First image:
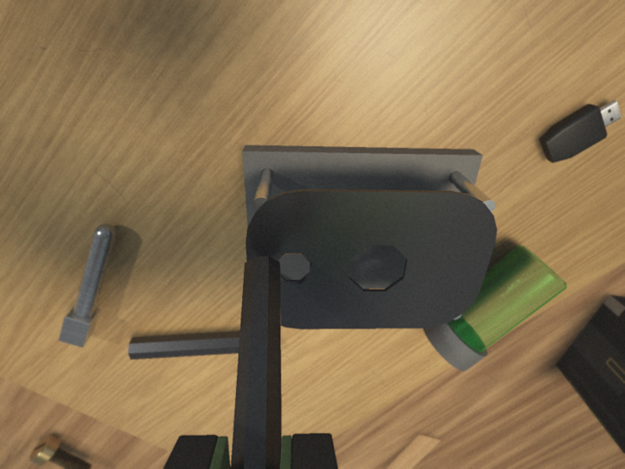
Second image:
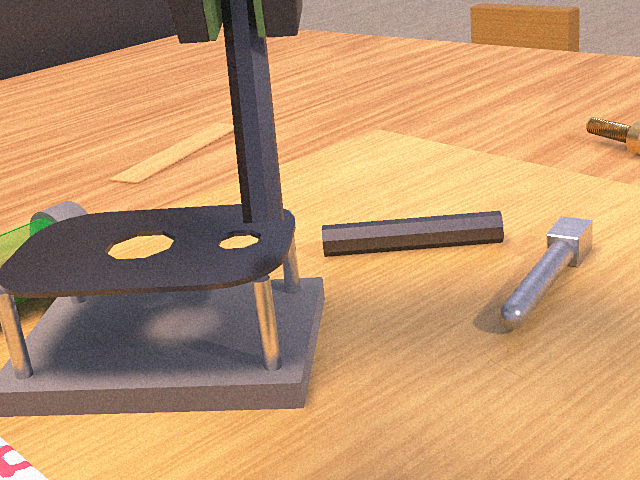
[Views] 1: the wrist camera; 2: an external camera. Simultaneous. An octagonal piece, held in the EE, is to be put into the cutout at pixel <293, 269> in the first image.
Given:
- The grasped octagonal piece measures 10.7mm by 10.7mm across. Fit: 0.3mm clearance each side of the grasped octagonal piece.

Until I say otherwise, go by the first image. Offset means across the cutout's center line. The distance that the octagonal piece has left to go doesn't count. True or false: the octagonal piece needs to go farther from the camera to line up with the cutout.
True

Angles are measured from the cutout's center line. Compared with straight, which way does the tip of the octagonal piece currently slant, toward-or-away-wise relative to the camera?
Toward the camera

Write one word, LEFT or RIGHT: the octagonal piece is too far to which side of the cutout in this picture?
LEFT

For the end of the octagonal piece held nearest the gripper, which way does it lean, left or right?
right

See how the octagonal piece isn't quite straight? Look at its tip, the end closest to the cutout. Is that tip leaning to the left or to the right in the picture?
Left

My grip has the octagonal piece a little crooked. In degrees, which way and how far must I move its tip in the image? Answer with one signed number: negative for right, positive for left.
-4°
